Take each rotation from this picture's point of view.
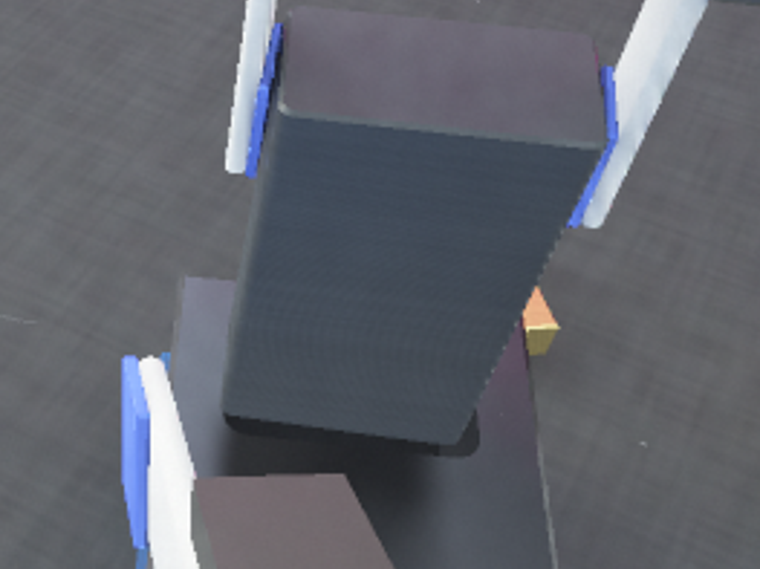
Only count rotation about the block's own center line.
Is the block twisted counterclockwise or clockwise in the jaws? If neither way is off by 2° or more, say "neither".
Counterclockwise

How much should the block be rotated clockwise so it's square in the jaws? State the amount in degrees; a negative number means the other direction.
+4
